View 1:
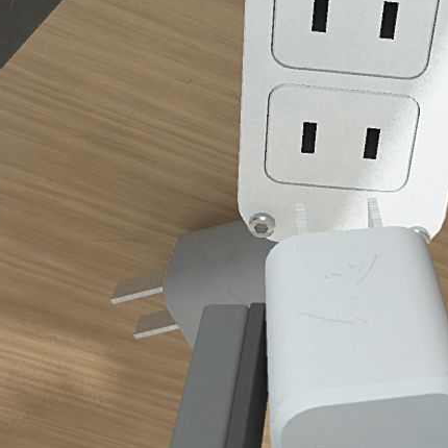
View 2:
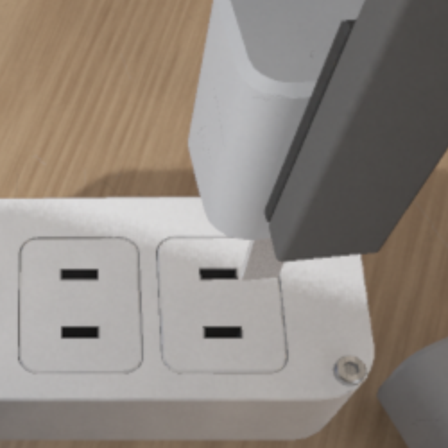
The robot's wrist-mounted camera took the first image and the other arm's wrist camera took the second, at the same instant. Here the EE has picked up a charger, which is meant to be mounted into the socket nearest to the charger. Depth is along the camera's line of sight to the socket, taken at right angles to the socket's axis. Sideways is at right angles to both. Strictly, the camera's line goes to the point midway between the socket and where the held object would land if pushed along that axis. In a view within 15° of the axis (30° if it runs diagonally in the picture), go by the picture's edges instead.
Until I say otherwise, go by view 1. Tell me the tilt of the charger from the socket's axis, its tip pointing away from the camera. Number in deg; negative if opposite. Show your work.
If it were straight, the charger would be seen about 39° from end-on
It's seen about 40° from end-on
Its rear end leans 40 - 39 = 1° further from the camera, so its tip points nearer to the camera
So: -1

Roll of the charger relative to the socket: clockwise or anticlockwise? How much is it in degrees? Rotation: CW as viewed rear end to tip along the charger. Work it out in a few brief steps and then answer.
Across its tip, its midline runs from (296, 216) to (375, 209)
Matched to the socket, that would run from (296, 213) to (375, 213)
So it's rolled about 6° anticlockwise
So: 6° anticlockwise

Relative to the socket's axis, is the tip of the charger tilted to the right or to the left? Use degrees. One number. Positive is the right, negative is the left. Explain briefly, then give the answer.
Tip at (336, 213)
30 mm back along its center line: (357, 347)
If it were straight, that would be at (329, 347)
The difference has a component of 27.7 px to the right
At about 6.99 px/mm, that's 27.7 / 6.99 = 4.0 mm
Its rear end leans asin(4.0 / 30) = 8° that way, so its tip points to the left
So: -8

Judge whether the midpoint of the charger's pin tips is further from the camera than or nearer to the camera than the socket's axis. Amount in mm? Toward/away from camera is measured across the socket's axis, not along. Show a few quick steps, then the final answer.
View 1: tip at (336, 213), socket at (340, 140)
View 2: tip at (250, 247), socket at (220, 302)
Let g be the gap along the axis, d the offset away from view 1's camera, and s the offset to the right in view 1
s ≈ -0.2 mm
In view 1 it looks 12.9 mm out along the axis: 0.55 g + 0.83 d = 12.9
In view 2 it looks 1.3 mm across the axis (right is positive): 0.9 d - 0.44 s = 1.3
Solving: g = 21.4 mm, d = 1.3 mm
So: 1.3 mm further

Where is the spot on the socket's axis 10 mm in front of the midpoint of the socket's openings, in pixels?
(339, 170)

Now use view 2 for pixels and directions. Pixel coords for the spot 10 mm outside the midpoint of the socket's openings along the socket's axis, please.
(230, 277)

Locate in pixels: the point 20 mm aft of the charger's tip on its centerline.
(275, 165)

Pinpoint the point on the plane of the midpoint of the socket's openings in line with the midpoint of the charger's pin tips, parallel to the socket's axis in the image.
(228, 303)

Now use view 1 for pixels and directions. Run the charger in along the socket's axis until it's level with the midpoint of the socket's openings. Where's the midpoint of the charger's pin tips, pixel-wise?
(339, 146)

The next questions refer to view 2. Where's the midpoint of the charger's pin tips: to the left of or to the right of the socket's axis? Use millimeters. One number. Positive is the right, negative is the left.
1.3

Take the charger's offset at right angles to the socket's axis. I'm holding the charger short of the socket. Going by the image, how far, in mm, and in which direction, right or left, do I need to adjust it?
1.3 mm, left
